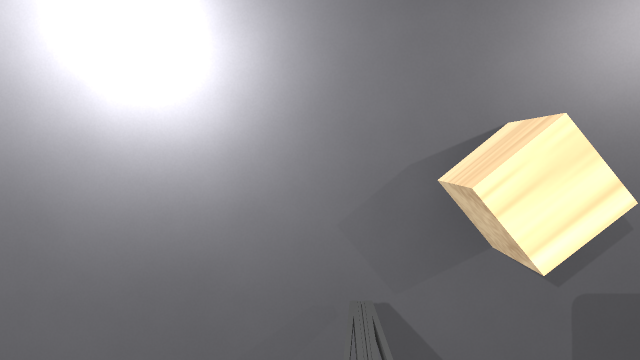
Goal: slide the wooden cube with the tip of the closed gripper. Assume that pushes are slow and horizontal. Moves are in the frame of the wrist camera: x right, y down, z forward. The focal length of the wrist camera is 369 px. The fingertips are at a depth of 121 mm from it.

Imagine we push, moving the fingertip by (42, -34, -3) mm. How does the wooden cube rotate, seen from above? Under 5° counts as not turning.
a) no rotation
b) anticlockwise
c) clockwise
a

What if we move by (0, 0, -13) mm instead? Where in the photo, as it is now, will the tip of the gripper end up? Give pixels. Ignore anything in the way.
(365, 321)

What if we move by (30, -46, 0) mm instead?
(453, 164)
